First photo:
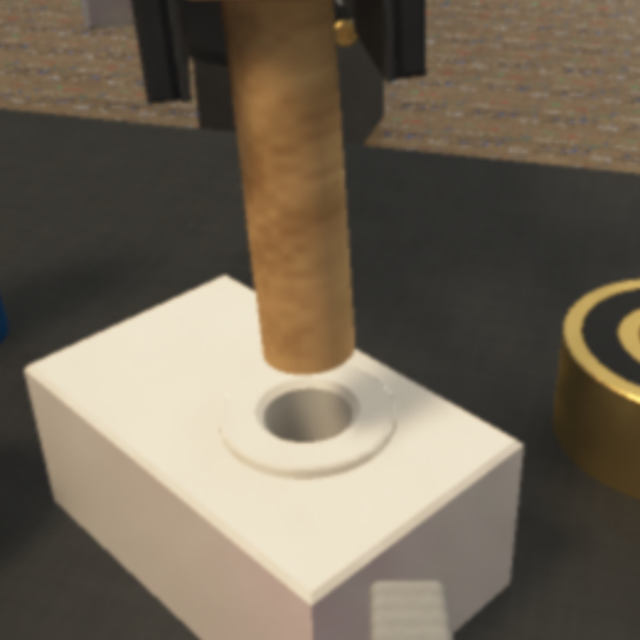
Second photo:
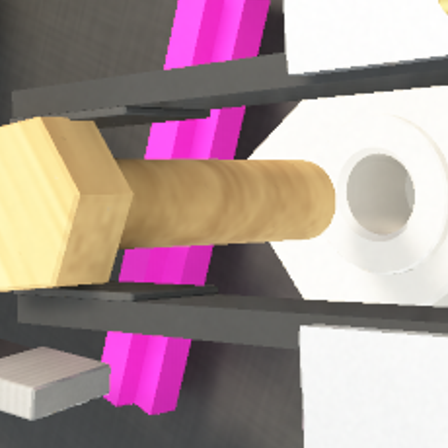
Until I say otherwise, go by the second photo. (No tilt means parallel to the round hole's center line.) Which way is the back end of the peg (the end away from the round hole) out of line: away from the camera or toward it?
Toward it

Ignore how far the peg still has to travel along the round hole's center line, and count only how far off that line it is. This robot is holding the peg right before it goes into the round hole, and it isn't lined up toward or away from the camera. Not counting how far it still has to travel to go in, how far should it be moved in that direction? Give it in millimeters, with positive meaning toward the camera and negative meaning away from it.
+4 mm

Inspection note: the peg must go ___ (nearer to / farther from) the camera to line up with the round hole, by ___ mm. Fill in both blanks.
Nearer to, 4 mm

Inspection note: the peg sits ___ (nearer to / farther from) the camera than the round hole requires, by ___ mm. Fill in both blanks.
Farther from, 4 mm

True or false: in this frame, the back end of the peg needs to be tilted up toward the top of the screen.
False
